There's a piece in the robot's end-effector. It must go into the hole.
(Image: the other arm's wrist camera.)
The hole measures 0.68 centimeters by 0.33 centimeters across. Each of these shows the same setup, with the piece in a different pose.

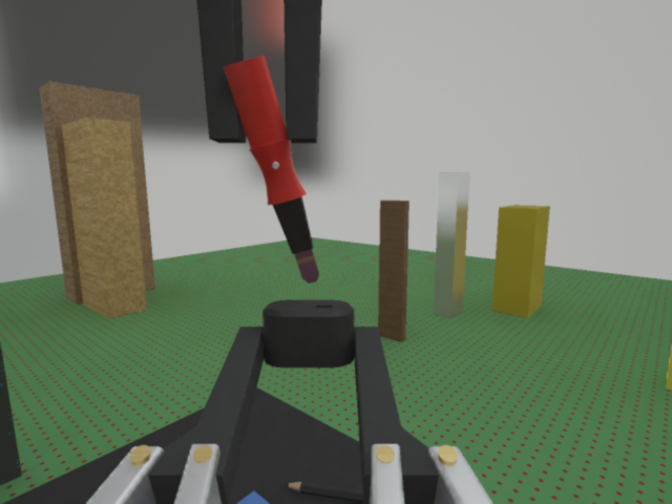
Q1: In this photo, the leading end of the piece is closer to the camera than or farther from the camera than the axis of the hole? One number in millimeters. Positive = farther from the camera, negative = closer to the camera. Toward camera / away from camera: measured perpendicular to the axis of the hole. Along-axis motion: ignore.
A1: -1.0

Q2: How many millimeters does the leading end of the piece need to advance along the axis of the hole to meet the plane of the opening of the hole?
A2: 9.2 mm

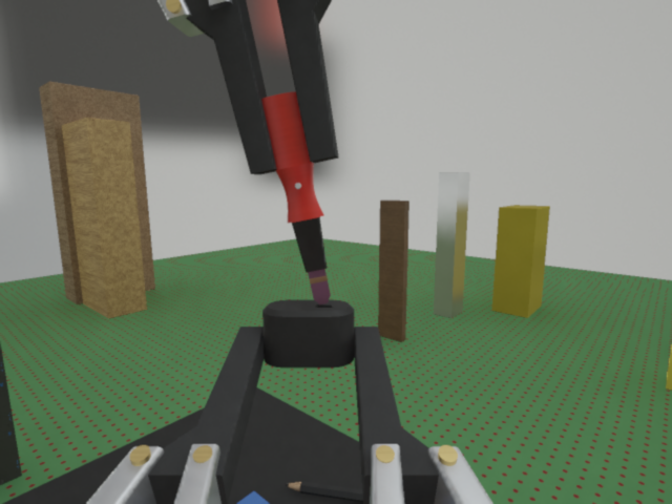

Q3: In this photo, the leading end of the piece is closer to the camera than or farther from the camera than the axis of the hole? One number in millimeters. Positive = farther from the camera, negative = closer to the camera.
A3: -0.2

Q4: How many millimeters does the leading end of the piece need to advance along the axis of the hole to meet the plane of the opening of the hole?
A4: 0.9 mm

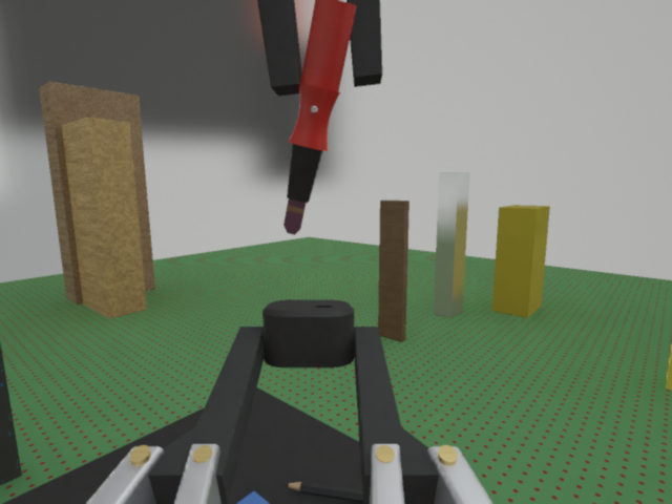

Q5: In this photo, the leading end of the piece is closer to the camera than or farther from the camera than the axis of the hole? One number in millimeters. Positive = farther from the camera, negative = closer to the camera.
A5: 2.6

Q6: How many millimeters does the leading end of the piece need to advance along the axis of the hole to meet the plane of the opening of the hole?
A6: 26.3 mm

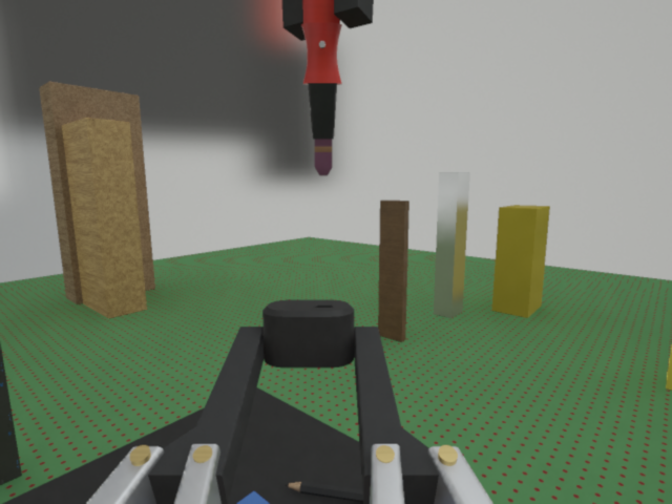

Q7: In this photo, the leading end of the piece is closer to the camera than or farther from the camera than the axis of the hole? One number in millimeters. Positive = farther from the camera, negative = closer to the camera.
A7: 7.7

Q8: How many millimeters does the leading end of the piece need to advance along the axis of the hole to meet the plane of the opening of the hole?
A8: 46.9 mm

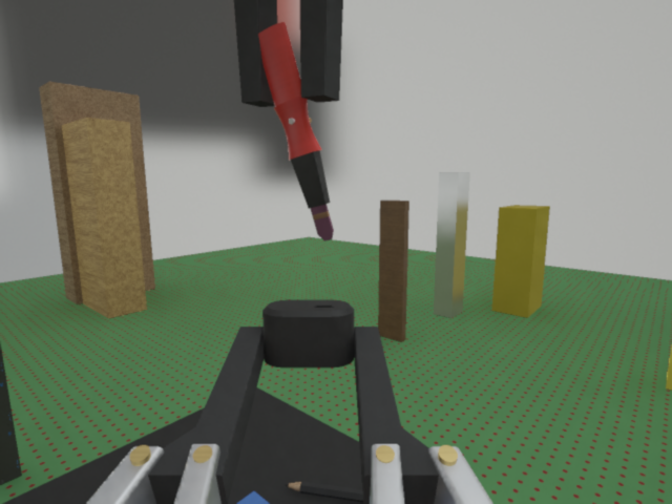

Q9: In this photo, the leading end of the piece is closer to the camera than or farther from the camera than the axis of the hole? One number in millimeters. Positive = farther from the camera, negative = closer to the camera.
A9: 3.0

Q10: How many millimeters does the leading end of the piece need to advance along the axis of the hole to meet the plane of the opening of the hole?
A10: 23.8 mm

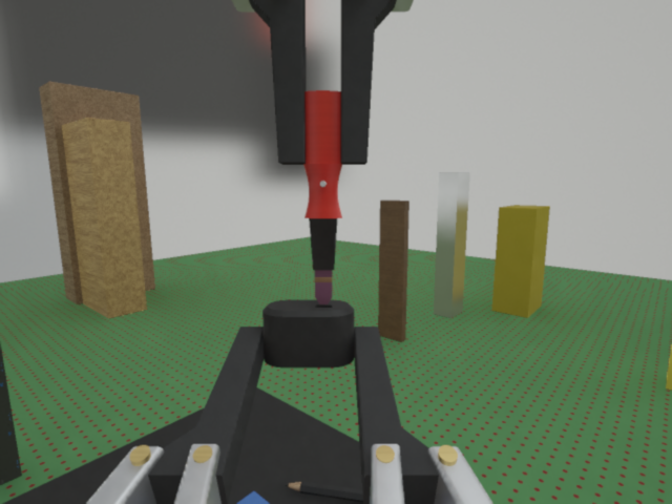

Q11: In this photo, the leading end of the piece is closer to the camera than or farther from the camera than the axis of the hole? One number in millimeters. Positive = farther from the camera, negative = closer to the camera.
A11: 0.0

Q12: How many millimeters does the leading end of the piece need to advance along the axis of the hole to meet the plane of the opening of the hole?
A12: 0.8 mm

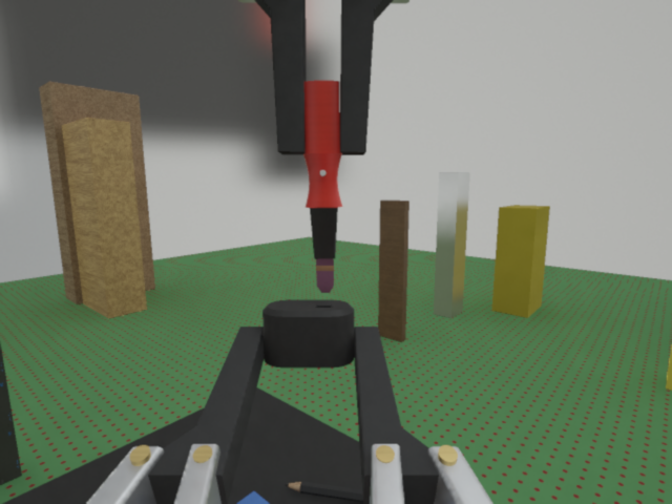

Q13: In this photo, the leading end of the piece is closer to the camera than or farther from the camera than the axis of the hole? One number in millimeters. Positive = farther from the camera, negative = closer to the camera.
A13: 1.9

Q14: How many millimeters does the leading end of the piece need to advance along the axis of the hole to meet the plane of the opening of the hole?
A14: 4.5 mm

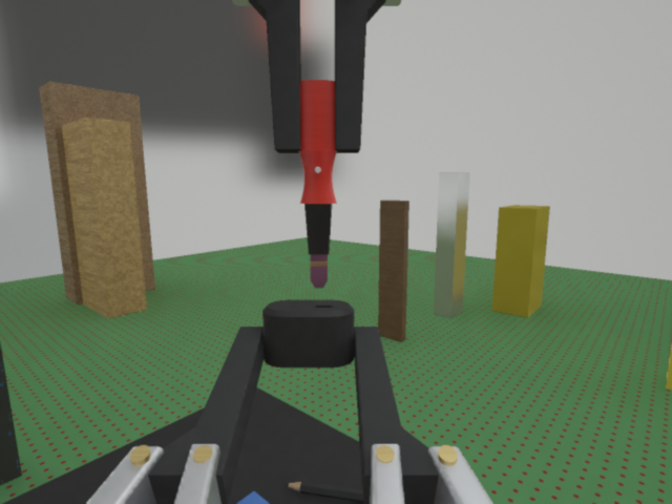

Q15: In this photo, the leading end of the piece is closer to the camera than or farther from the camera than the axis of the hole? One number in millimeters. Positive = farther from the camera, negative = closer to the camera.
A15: 4.2

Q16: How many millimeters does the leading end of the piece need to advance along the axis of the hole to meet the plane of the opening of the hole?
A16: 5.7 mm
